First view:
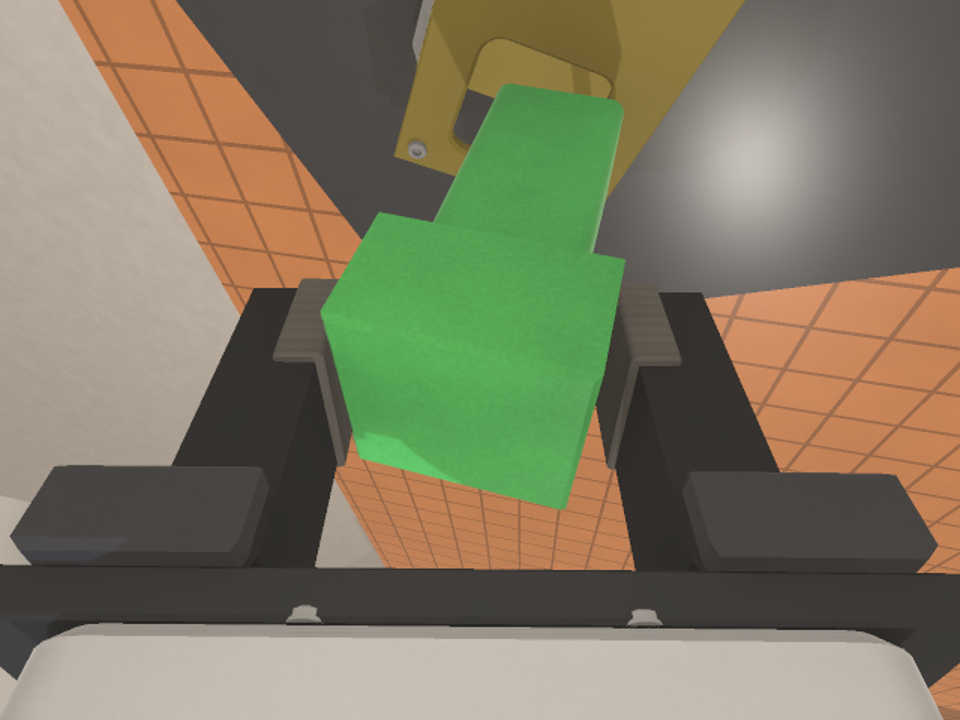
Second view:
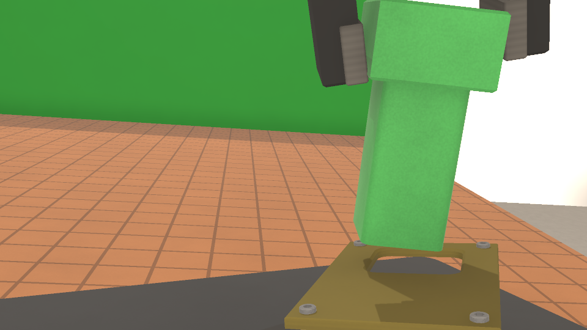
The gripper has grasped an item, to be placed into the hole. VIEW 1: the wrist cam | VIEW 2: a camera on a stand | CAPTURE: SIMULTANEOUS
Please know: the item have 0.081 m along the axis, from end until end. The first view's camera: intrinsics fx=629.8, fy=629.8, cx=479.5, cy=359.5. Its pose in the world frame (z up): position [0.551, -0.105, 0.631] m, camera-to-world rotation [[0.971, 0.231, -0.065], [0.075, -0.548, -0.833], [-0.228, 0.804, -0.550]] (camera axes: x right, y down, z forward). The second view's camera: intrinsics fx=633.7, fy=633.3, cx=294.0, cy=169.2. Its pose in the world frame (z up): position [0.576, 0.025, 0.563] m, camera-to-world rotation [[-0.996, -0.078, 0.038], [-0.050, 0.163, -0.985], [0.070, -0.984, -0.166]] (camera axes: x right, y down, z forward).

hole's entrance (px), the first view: (528,117)
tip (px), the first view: (554,149)
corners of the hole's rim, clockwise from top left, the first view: (487,34), (619,85), (561,184), (447,146)
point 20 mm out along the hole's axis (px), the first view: (522,173)
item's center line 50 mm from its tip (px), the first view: (503,293)
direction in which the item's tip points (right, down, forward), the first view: [0.26, -0.75, 0.60]
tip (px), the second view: (395,234)
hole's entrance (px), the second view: (415,259)
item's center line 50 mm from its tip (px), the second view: (416,98)
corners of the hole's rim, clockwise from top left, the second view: (379,247), (463,248), (459,273), (363,271)
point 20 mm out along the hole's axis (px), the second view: (413,205)
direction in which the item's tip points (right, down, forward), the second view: [-0.11, 0.97, 0.24]
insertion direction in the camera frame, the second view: [0.06, 0.99, 0.13]
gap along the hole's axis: 9.8 mm
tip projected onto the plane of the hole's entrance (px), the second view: (396,260)
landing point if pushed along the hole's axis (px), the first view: (555,122)

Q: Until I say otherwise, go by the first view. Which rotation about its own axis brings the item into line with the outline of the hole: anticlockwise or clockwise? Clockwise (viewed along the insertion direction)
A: clockwise

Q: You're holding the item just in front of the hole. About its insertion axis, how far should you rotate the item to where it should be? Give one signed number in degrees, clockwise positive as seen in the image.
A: +19°

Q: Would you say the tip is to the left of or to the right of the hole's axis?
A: right

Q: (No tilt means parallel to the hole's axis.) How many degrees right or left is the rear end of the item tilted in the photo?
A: 9° left.

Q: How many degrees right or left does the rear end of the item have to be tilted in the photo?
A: 9° right.

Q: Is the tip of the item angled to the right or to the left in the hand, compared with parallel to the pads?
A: right

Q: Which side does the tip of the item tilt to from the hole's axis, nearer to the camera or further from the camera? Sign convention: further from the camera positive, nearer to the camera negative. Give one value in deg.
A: 7

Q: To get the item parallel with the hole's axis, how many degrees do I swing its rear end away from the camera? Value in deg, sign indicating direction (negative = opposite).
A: 7

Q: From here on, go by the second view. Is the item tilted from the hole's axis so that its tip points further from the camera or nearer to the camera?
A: further

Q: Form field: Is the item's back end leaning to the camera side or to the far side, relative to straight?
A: The back end leans 5° to the camera side.
